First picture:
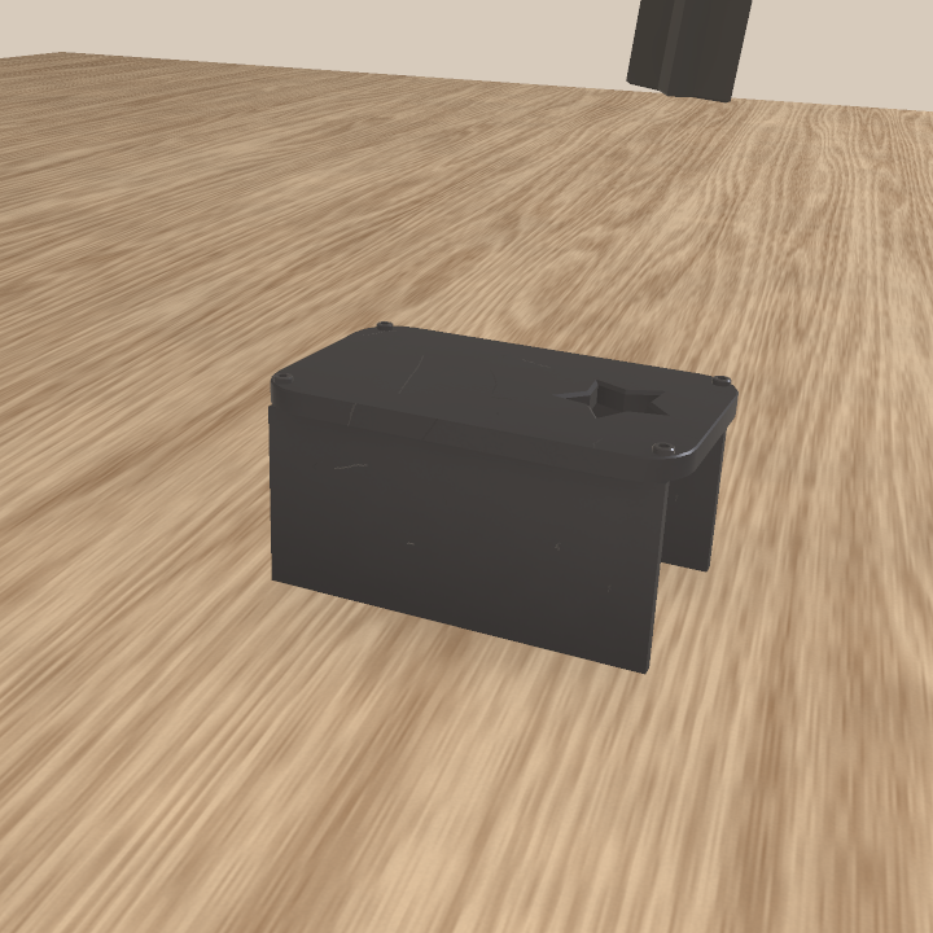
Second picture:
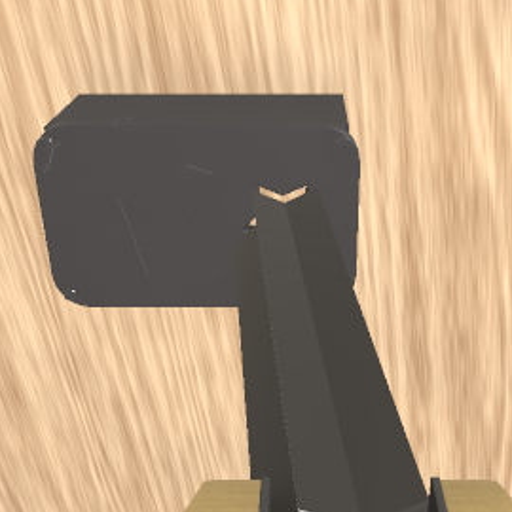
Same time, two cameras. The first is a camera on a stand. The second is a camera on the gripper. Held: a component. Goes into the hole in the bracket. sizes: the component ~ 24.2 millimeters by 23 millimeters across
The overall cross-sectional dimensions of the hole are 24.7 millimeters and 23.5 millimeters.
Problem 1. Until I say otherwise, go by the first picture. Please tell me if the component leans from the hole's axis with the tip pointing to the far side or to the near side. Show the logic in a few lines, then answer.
If it were straight, the component would be seen about 85° from end-on
It's seen about 83° from end-on
Its rear end leans 85 - 83 = 2° to the near side, so its tip points to the far side
So: Far side
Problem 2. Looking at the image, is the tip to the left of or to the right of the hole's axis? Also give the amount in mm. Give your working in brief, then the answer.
Tip at (681, 92), hole at (615, 399)
Gap along the axis ≈ 66.4 mm
Pushed straight in, it lands at (653, 373)
Its miss has a component of 35.3 px right
Scale that way ≈ 4.26 px/mm
Offset = 35.3 / 4.26 = 8.3 mm
So: 8.3 mm right
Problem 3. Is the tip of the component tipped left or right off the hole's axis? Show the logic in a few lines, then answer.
Tip at (681, 92)
10 mm back along its center line: (690, 45)
If it were straight, that would be at (686, 45)
The difference has a component of 4.6 px right
At about 4.57 px/mm, that's 4.6 / 4.57 = 1.0 mm
Its rear end leans asin(1.0 / 10) = 6° that way, so its tip points left
So: Left
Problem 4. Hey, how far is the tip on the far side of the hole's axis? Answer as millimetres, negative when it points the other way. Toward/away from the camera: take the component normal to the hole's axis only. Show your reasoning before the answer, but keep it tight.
The first picture: tip at (681, 92), hole at (615, 399)
The second picture: tip at (284, 230), hole at (282, 218)
Let g be the gap along the axis, d the offset away from the first picture's camera, and s the offset to the right in the first picture
s ≈ 8.3 mm
In the first picture it looks 69.8 mm out along the axis: 0.95 g + 0.32 d = 69.8
In the second picture it looks 2.7 mm out along the axis: 0.37 g - 0.88 d - 0.3 s = 2.7
Solving: g = 66.1 mm, d = 21.9 mm
So: 21.9
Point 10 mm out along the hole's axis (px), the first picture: (619, 357)
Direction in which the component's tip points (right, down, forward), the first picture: [-0.13, 0.90, 0.42]
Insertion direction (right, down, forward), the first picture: [-0.04, 0.93, 0.38]
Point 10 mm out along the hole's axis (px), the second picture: (281, 230)
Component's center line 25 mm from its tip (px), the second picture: (295, 277)
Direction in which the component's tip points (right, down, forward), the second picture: [-0.11, -0.49, 0.87]
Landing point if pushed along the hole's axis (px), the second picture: (289, 147)
